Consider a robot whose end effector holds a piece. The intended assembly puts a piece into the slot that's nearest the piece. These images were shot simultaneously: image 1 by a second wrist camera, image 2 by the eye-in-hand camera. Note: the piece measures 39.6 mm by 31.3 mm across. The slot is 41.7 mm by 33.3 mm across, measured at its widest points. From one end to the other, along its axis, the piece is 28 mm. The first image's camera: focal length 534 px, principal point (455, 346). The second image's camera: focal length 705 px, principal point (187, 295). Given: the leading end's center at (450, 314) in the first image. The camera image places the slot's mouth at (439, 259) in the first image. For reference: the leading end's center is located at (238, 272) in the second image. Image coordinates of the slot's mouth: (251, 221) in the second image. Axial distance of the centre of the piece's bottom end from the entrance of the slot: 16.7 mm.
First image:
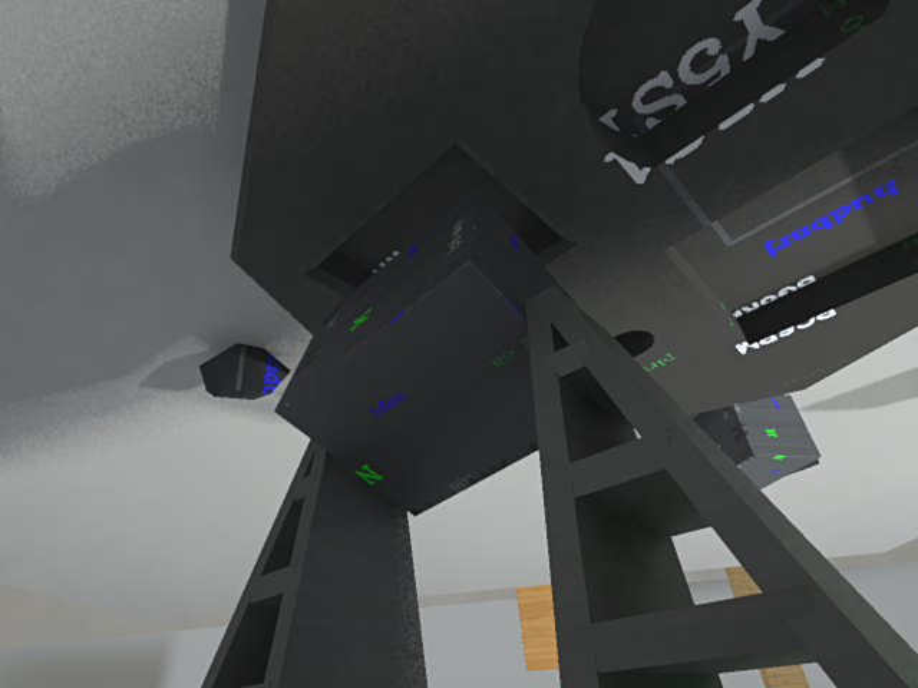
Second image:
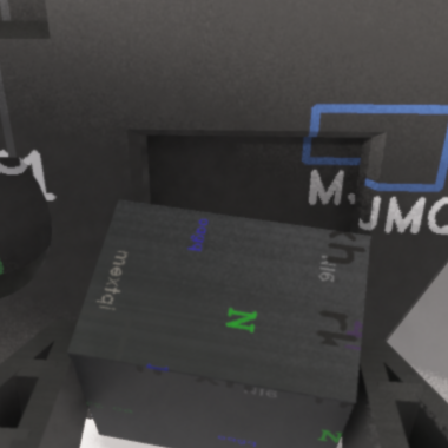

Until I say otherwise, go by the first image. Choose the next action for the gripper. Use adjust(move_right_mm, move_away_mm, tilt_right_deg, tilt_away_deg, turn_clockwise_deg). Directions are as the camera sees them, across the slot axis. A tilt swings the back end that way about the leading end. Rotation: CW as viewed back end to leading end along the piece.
adjust(-1.5, 1.7, 7, 21, -2)
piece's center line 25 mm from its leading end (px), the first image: (439, 398)
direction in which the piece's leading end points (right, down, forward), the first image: [0.06, -0.56, 0.82]
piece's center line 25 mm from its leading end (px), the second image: (211, 403)
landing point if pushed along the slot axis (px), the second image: (240, 222)
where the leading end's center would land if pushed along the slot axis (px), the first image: (445, 253)
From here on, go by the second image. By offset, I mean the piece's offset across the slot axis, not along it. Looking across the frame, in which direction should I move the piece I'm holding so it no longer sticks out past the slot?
To the right.
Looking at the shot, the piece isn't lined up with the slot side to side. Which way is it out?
Left
